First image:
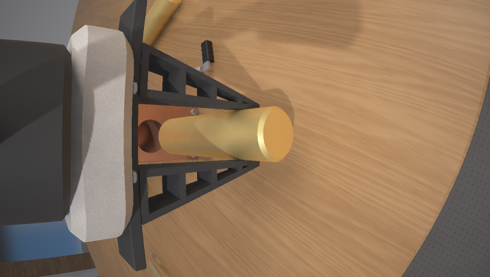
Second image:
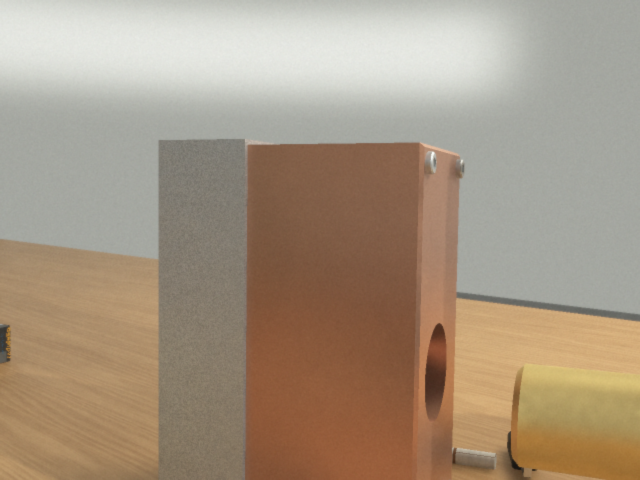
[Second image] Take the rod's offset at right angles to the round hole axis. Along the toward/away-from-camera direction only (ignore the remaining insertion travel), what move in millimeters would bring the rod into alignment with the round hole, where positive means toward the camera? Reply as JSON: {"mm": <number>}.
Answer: {"mm": 2.3}
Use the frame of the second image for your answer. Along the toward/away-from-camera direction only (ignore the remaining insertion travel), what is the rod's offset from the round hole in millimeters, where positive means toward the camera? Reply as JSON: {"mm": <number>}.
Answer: {"mm": -2.3}
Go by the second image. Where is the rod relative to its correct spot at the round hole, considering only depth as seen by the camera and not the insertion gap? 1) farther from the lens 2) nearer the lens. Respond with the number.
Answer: 1
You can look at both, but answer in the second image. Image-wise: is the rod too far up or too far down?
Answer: Too far down
